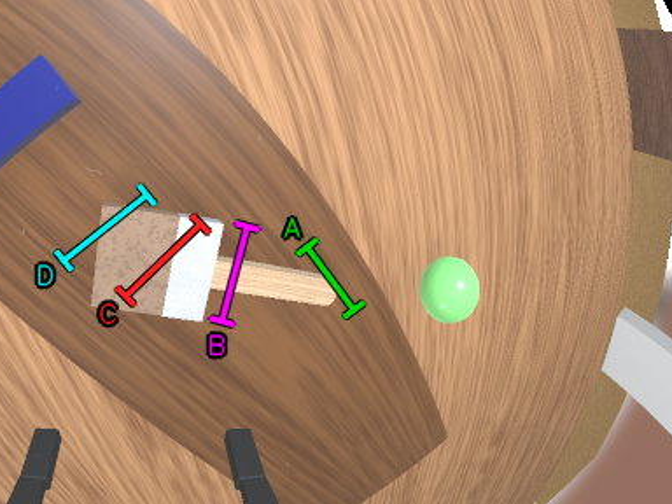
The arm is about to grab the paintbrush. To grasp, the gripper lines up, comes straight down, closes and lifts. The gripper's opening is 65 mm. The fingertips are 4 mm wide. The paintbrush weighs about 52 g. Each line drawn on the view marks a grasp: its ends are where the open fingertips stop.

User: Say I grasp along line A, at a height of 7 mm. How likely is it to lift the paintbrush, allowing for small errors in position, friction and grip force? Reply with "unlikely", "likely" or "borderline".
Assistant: unlikely
